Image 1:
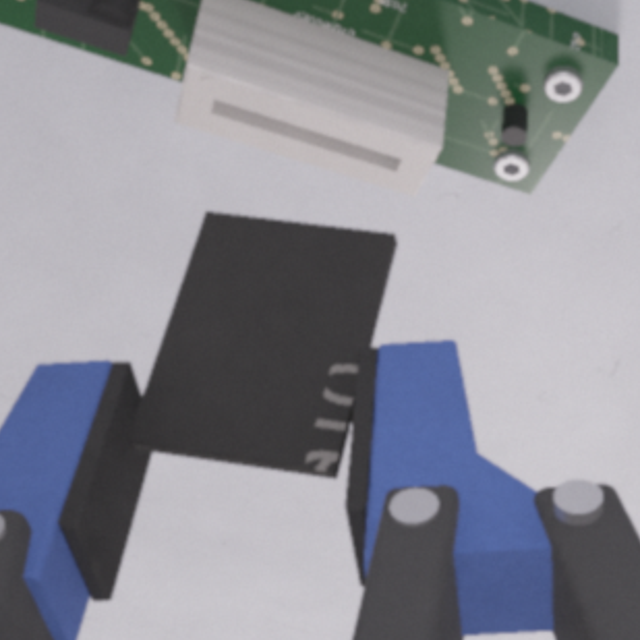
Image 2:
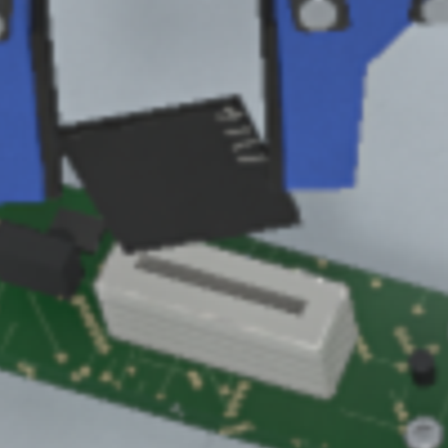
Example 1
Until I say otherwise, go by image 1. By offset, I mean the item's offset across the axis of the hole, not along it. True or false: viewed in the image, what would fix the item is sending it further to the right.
False

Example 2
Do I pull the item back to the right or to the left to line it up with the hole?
left

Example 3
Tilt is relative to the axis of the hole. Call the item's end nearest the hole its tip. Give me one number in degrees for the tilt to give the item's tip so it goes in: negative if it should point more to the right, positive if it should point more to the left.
+6°

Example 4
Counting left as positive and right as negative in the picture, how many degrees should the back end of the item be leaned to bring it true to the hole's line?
-6°

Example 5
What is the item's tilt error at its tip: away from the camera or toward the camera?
The tip is off by 5° toward the camera.

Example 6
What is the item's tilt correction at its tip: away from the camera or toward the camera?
The tip needs 5° away from the camera.

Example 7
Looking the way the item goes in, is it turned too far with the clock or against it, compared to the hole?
Against it

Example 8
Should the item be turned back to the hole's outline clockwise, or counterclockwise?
clockwise

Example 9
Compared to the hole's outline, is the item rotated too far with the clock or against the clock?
against
